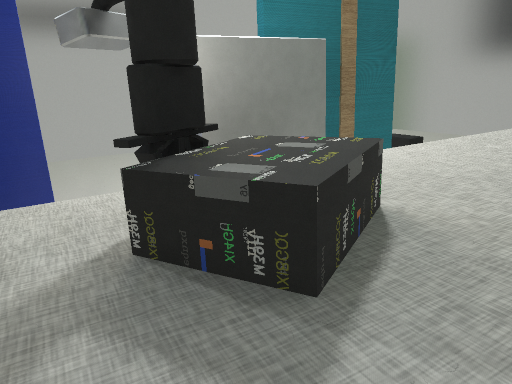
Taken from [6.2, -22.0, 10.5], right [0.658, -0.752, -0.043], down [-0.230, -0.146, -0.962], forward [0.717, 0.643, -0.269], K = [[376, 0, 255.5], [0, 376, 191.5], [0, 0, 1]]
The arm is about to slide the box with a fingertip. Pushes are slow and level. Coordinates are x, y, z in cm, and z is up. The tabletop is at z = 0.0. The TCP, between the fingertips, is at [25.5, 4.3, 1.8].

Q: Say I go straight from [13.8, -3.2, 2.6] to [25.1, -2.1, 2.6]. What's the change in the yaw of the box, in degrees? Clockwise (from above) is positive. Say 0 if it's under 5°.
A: 18
